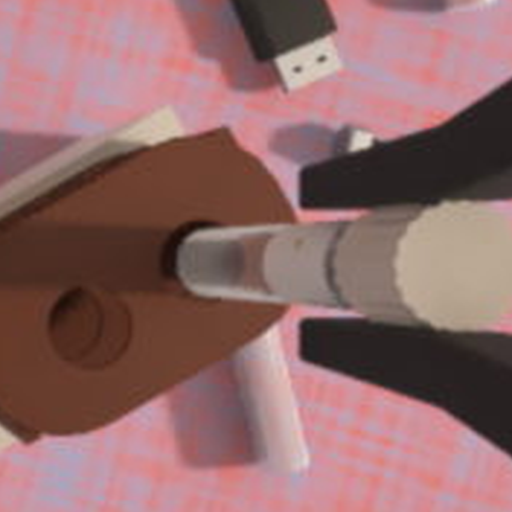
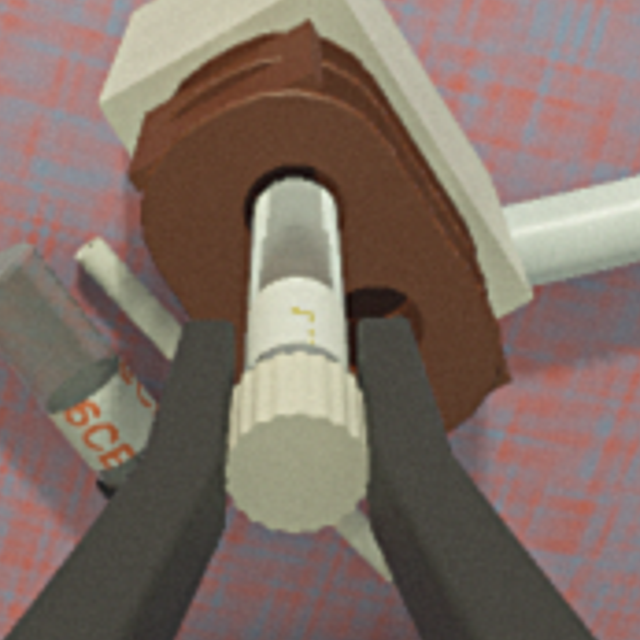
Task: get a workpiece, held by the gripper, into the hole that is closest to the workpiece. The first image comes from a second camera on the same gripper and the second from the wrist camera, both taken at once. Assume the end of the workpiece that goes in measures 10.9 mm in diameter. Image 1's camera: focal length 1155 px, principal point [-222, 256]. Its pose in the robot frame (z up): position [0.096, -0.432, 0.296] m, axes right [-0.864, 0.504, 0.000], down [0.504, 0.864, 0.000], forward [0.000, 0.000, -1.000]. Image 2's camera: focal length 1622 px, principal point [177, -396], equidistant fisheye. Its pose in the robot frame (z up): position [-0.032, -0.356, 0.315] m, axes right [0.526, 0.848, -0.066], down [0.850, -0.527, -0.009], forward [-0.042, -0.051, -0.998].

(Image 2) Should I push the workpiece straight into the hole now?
Yes. It's lined up and straight, so slide it straight in.
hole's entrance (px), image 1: [201, 261]
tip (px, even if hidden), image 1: [208, 262]
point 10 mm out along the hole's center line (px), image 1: [225, 262]
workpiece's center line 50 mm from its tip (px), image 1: [363, 264]
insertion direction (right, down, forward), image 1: [0.00, 0.00, 1.00]
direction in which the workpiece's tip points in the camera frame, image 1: [0.00, 0.00, 1.00]
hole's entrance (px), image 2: [294, 211]
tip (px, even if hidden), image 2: [295, 214]
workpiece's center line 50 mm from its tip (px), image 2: [296, 382]
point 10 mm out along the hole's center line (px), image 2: [294, 238]
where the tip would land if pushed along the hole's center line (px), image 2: [295, 209]
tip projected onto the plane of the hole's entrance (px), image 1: [203, 262]
